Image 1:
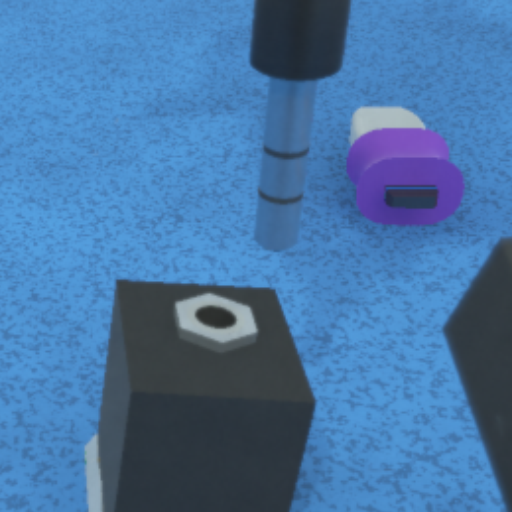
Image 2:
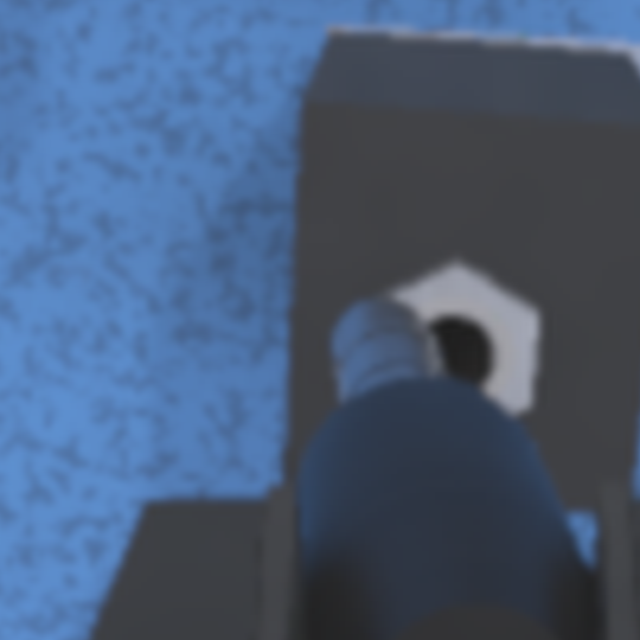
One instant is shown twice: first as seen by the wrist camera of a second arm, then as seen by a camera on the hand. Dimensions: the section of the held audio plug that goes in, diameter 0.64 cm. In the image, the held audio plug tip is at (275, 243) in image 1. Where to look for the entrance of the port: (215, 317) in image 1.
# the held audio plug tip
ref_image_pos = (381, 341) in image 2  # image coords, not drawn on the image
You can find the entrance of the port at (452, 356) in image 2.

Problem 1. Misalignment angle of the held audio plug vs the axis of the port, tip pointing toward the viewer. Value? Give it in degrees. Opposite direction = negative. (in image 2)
-4

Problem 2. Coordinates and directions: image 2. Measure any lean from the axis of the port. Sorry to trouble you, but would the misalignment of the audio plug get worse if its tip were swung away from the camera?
Yes

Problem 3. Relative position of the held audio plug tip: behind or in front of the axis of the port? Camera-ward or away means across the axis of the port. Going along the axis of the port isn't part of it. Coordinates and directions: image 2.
in front

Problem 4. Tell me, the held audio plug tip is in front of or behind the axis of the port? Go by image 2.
in front

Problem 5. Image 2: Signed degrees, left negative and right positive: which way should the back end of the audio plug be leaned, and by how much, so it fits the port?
-5°

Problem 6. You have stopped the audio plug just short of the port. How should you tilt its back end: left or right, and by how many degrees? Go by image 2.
Left, 5°

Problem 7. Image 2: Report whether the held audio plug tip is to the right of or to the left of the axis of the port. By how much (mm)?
4.9 mm left

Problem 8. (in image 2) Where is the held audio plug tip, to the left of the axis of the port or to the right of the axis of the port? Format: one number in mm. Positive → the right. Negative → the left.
-4.9

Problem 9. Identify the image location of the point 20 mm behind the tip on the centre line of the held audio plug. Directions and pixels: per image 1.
(288, 126)

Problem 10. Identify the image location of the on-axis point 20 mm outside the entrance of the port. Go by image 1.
(234, 211)

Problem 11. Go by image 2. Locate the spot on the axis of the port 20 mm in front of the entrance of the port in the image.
(453, 453)

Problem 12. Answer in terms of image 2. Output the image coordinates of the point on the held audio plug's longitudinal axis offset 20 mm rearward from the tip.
(405, 434)

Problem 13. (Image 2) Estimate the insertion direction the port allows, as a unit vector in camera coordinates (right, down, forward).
[0.00, -0.36, 0.93]

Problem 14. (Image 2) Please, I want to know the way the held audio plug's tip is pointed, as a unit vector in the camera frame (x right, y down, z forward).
[-0.10, -0.31, 0.95]

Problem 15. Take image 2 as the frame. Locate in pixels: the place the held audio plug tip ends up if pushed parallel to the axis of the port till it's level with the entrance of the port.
(390, 264)

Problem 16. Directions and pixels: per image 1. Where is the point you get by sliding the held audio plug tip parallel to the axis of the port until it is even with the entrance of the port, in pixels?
(254, 343)

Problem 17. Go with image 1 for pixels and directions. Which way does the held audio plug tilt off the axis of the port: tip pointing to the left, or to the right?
right

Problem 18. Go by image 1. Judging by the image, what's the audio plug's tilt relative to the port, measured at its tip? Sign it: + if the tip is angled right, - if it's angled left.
4°
